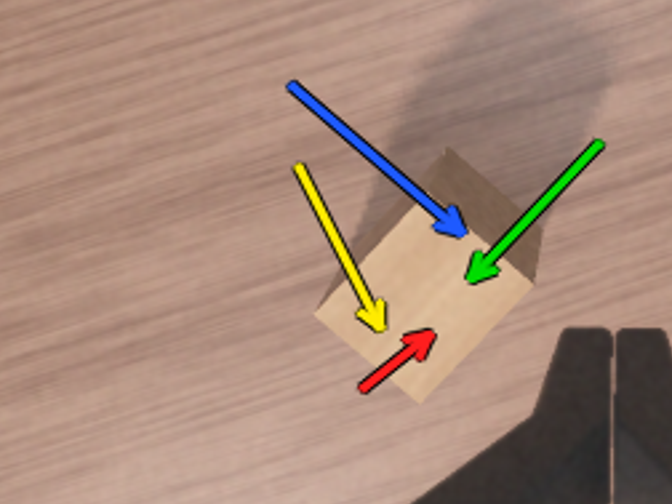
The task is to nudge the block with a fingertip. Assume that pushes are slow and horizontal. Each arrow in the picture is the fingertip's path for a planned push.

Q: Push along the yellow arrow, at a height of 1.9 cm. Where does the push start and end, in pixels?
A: From [299, 167] to [380, 327]

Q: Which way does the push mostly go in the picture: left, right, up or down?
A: down

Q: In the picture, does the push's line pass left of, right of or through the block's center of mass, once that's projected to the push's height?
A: Left of it

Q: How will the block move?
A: It slides, and turns counterclockwise by about 45° (seen from above).
